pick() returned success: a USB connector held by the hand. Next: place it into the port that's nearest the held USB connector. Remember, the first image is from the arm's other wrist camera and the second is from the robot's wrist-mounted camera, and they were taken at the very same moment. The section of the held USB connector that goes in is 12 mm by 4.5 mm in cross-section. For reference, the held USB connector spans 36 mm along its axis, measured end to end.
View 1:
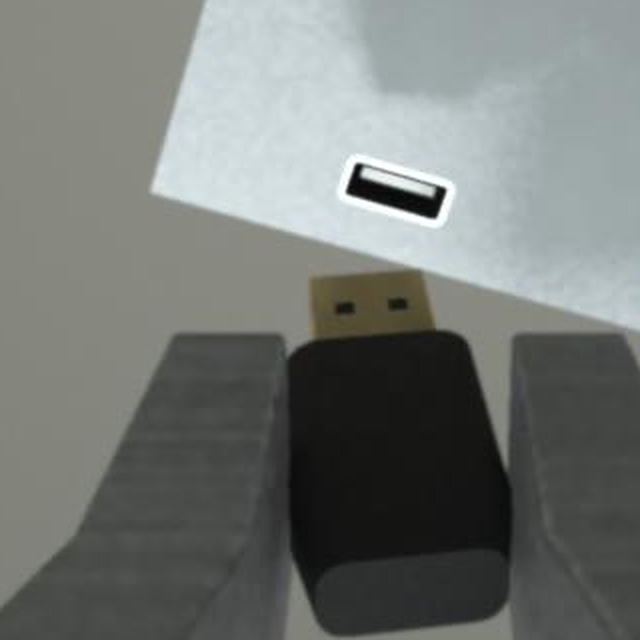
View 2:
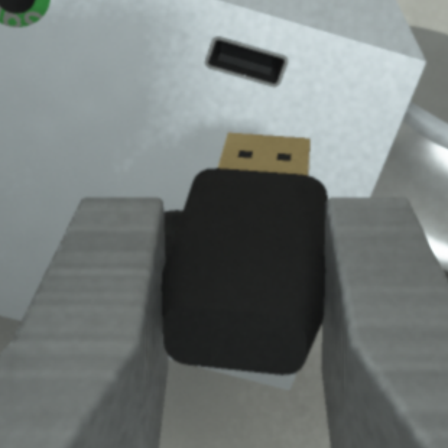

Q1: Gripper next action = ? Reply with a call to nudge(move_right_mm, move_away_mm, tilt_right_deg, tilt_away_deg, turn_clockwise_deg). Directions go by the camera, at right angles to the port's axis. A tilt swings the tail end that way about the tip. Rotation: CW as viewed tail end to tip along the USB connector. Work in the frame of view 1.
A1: nudge(3.3, 1.3, -7, -3, 18)
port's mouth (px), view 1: (396, 191)
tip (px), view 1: (365, 290)
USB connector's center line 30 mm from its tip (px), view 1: (403, 529)
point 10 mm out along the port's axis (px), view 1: (396, 232)
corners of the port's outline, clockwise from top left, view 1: (354, 159), (450, 186), (437, 222), (342, 195)
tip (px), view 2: (268, 148)
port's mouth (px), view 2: (246, 61)
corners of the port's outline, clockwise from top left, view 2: (215, 38), (285, 58), (276, 84), (207, 64)
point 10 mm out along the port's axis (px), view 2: (246, 90)
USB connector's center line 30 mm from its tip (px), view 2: (241, 299)
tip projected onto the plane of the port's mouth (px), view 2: (265, 68)
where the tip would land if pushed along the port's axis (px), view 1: (370, 181)
